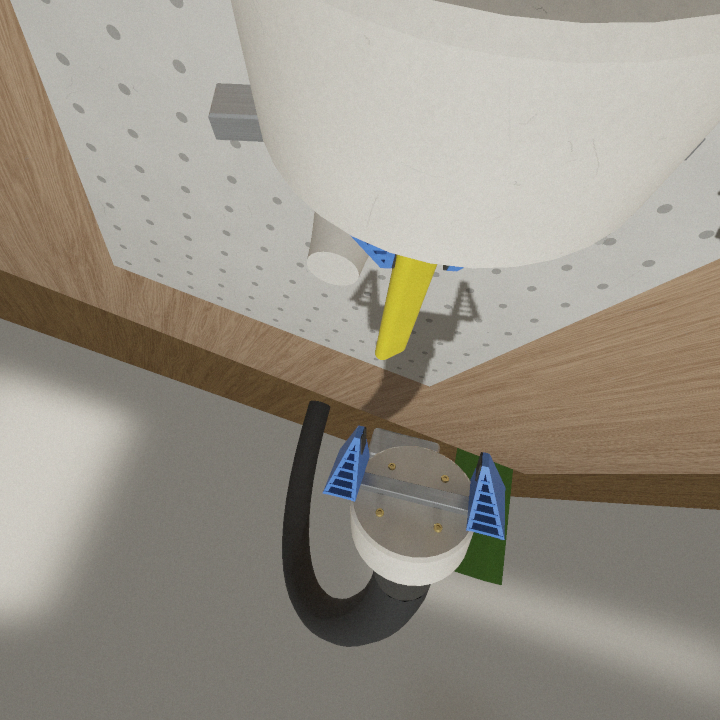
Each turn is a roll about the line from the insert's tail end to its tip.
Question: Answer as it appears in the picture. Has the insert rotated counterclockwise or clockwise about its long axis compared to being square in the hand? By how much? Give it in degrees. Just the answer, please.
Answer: counterclockwise, 30°

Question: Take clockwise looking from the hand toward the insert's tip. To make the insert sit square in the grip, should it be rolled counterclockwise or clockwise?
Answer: clockwise

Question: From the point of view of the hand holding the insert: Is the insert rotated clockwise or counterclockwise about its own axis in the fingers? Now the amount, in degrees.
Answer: counterclockwise, 30°

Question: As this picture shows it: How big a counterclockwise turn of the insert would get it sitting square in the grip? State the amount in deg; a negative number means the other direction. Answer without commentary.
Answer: -30
